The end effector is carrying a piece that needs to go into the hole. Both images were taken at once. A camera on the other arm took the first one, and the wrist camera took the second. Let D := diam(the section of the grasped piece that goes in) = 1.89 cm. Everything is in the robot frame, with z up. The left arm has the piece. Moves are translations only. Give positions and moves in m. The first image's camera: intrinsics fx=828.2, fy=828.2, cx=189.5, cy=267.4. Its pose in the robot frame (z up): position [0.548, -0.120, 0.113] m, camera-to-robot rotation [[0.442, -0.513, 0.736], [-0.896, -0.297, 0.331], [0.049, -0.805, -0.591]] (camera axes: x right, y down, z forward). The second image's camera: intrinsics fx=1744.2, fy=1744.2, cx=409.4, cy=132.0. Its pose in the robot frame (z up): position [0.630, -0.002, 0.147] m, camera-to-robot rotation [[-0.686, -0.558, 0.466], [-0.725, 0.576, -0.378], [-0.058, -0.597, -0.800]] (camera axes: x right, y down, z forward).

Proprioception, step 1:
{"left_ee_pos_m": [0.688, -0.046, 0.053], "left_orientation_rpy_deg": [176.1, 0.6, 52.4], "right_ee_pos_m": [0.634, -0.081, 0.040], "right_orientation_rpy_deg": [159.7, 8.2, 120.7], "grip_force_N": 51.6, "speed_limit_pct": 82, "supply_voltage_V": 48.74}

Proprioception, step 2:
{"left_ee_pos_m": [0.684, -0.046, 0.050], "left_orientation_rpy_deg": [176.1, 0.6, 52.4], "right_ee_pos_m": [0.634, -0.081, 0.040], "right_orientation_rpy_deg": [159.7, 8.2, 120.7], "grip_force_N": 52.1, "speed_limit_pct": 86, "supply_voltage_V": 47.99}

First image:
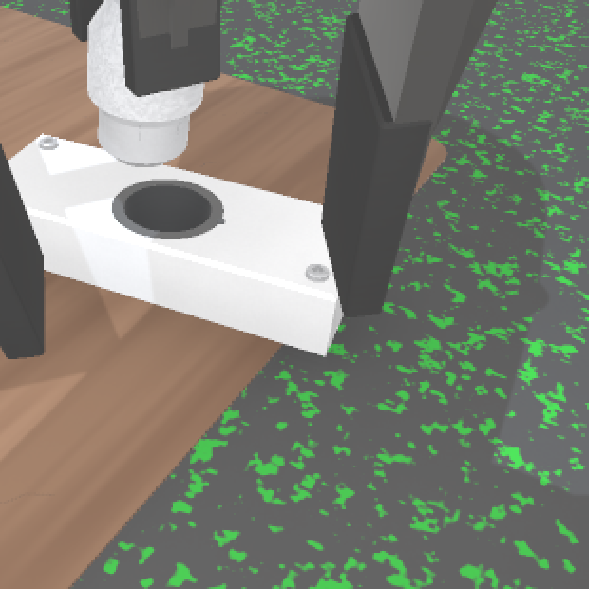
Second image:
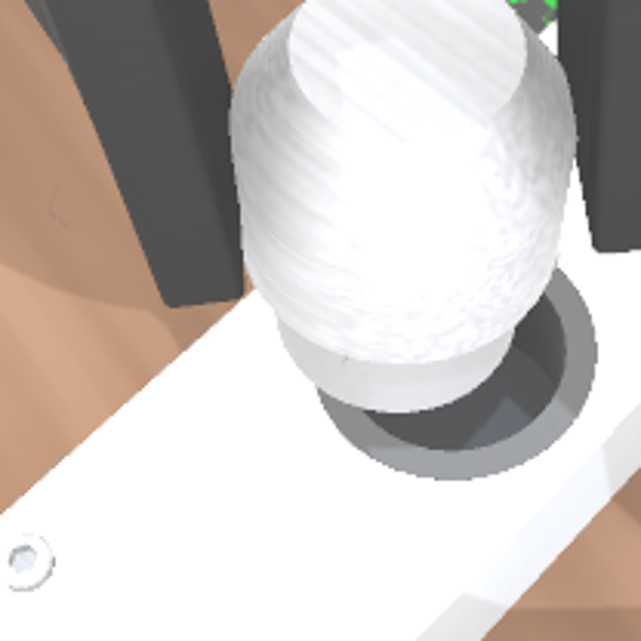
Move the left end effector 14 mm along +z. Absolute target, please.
[0.684, -0.046, 0.064]
